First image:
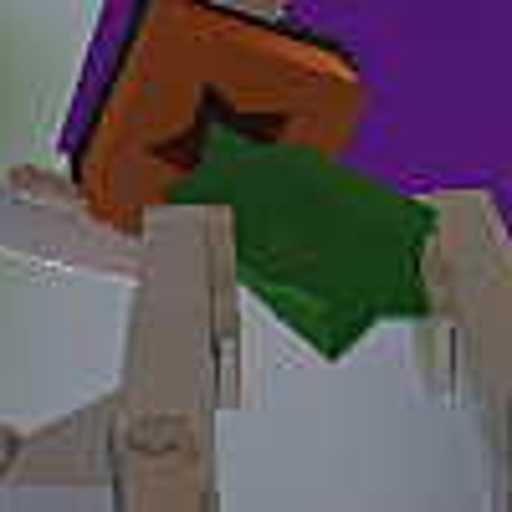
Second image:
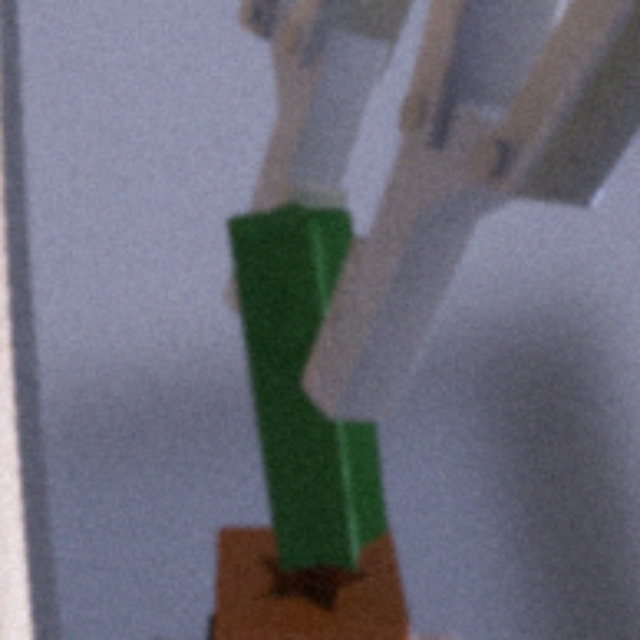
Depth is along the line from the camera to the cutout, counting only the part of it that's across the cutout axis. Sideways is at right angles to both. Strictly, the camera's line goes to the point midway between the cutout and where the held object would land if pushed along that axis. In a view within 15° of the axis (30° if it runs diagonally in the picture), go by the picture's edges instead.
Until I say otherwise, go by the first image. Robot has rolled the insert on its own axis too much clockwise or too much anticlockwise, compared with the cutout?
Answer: anticlockwise
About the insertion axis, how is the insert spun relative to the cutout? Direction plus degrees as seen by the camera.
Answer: CCW 4°
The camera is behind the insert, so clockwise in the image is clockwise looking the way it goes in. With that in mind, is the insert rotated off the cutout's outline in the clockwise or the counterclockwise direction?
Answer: It's rotated off in the counterclockwise direction.
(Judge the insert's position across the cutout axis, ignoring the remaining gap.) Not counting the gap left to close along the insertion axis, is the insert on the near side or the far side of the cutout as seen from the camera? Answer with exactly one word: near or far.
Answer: far
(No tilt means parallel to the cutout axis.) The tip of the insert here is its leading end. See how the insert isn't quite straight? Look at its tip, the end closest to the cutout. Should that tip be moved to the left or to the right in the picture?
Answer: Right
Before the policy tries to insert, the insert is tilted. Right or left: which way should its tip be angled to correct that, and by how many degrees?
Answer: Right, 9 degrees
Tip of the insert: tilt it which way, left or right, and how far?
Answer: 9° to the right
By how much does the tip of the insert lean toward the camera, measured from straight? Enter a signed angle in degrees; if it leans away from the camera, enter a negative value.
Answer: -3°
